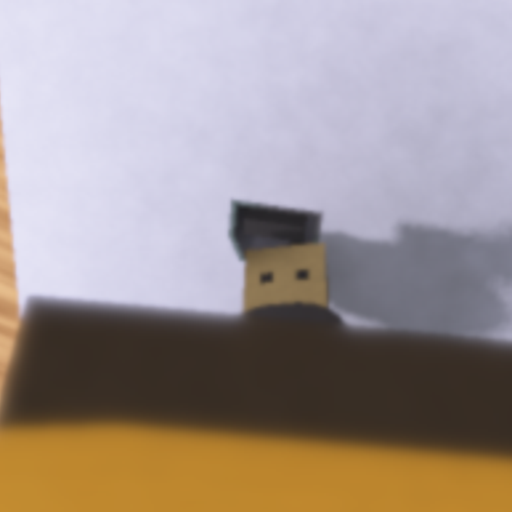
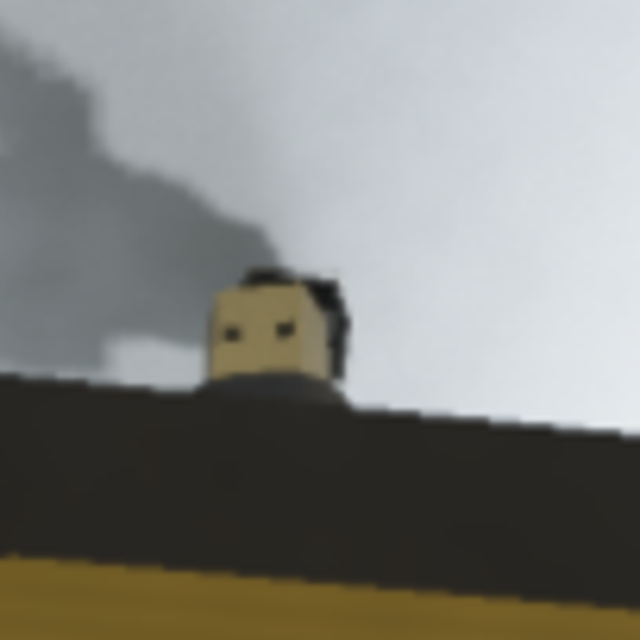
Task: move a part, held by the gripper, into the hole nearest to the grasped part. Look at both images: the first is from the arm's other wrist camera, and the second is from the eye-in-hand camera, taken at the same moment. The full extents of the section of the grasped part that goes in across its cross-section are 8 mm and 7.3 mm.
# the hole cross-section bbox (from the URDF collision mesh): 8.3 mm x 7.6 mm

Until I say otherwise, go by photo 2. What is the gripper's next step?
Tilt the part's rear end 9° to the right and 11° nearer to the camera, pivoting on its tip. Roll it 12° clockwise, as seen from its rear end. Move the part 2 mm to the right and 2 mm further from the camera. Then slide it straight in.
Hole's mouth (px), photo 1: (273, 236)
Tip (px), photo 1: (289, 275)
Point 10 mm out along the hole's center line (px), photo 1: (262, 307)
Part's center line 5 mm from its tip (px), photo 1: (288, 303)
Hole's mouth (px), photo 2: (290, 328)
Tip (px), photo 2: (266, 331)
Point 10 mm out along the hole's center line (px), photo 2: (305, 379)
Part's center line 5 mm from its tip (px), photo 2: (265, 372)
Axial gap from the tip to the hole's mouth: 4 mm
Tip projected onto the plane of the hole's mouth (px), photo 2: (261, 311)
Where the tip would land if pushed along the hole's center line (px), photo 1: (293, 246)
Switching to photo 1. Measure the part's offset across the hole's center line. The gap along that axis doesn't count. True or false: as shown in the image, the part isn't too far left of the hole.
True
